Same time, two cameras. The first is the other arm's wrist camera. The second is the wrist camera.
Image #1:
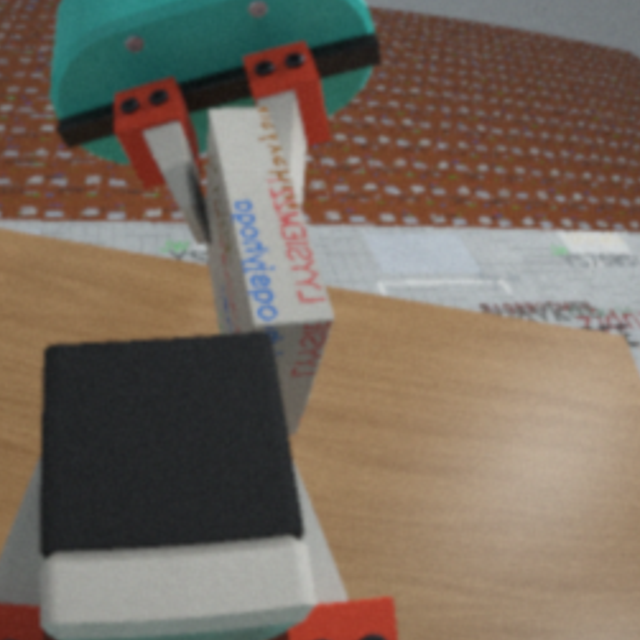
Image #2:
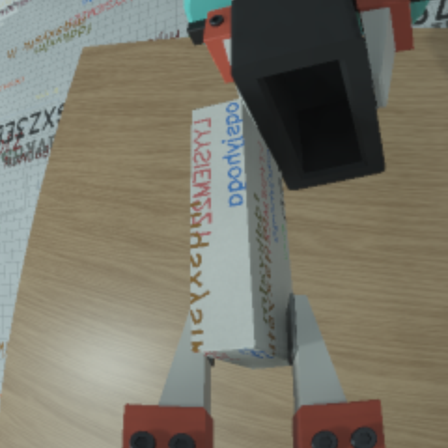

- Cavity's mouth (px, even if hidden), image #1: x=159, y=422
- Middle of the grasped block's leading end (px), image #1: x=279, y=388
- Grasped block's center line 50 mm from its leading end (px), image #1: x=240, y=206
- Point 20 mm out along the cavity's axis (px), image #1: x=152, y=332
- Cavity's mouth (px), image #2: x=319, y=128
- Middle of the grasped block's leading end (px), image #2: x=241, y=144
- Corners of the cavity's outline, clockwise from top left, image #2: x=263, y=81, x=339, y=63, x=363, y=165, x=304, y=177
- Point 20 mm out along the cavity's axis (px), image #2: x=328, y=186
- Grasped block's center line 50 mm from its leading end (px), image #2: x=250, y=316
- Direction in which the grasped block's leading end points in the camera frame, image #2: [-0.06, -0.83, 0.56]
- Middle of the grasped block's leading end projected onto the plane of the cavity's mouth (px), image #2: x=241, y=135
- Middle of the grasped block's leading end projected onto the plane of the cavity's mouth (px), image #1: x=282, y=403
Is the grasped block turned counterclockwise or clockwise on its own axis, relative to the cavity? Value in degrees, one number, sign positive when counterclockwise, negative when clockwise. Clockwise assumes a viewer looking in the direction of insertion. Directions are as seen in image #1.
-0.3
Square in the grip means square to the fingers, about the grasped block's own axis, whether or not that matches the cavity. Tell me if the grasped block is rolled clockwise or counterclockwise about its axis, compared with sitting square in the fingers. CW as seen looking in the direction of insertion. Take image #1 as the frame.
Counterclockwise
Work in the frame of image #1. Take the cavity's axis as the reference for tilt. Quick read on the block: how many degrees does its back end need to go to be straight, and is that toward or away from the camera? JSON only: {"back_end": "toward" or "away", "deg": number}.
{"back_end": "toward", "deg": 4.6}
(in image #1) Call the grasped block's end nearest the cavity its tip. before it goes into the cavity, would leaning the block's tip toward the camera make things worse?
yes
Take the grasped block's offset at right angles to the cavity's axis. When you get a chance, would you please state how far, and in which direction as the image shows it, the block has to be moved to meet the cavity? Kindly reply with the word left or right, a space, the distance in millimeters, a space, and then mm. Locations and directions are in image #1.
left 23.0 mm
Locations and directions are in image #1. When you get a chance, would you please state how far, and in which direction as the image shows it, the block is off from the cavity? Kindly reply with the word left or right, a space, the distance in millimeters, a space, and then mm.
right 23.0 mm
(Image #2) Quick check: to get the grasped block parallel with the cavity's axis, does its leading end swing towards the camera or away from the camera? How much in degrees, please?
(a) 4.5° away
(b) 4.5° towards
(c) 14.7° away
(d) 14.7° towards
a
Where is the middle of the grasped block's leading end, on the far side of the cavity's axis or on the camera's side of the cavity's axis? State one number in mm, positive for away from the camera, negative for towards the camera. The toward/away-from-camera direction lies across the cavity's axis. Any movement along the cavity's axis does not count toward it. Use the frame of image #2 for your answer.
+0.6
